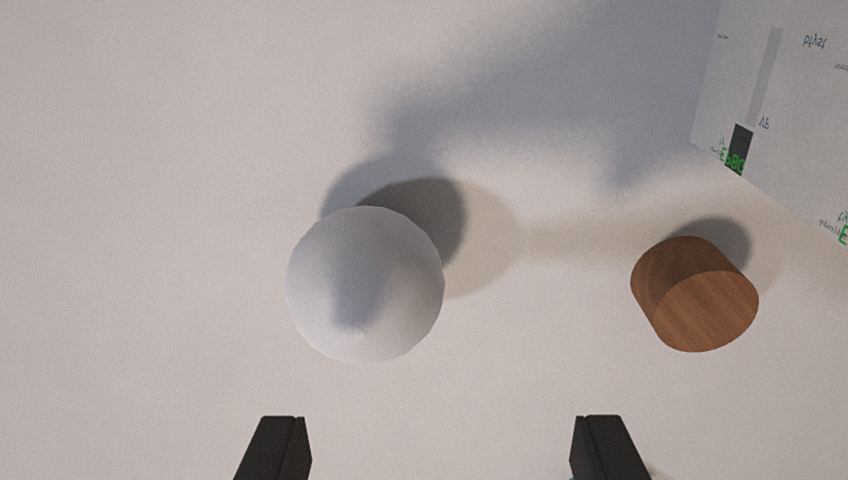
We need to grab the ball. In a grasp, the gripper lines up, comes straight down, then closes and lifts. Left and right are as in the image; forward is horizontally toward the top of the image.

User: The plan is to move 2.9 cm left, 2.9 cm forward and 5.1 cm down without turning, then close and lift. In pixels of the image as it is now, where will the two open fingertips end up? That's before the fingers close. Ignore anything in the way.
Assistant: (240, 235) and (449, 233)

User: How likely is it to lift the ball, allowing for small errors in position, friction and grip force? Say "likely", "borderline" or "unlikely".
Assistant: unlikely

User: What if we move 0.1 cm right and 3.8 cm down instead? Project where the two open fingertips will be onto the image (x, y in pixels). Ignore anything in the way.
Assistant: (337, 339) and (545, 337)

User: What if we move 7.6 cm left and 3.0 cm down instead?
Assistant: (75, 353) and (288, 352)
